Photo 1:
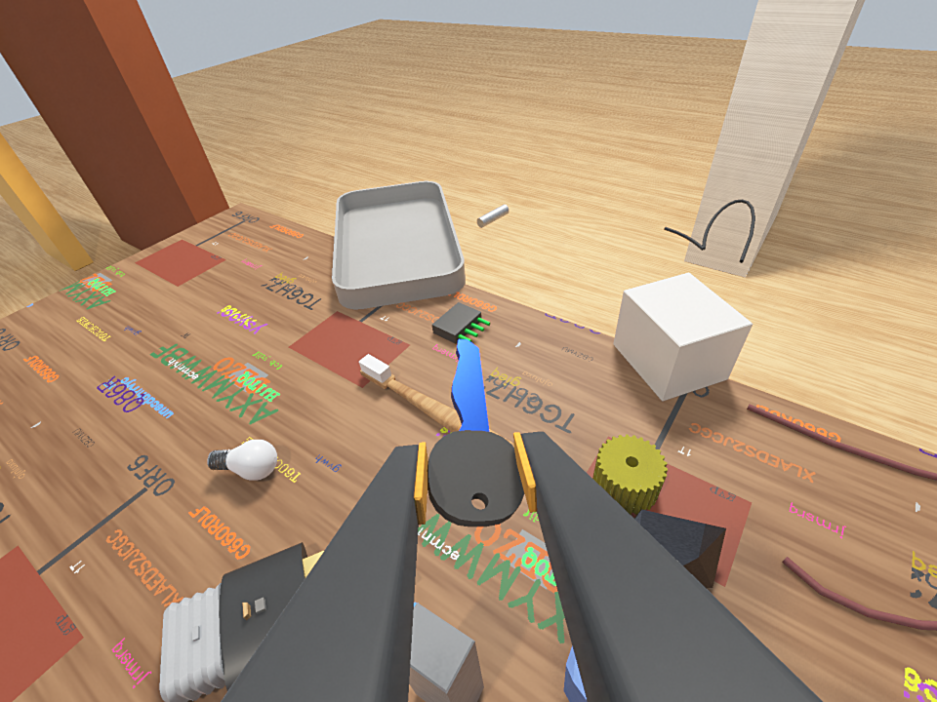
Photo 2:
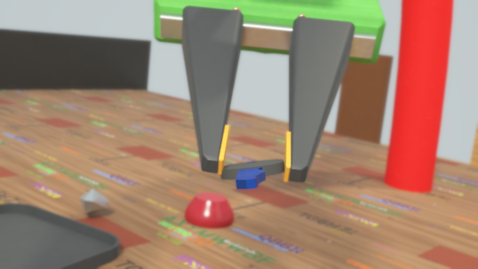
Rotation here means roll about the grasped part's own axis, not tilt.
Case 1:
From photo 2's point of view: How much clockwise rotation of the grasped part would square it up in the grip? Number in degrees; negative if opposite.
13
